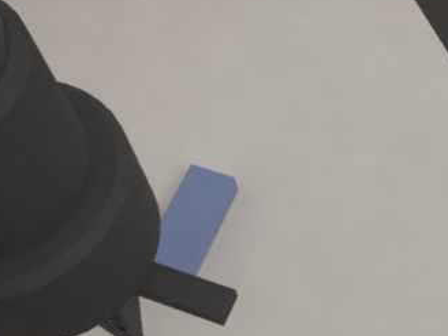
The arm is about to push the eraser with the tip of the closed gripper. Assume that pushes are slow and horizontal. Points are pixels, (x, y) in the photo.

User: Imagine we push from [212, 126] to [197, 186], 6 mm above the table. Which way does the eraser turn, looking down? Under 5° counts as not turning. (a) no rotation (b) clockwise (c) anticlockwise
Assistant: a
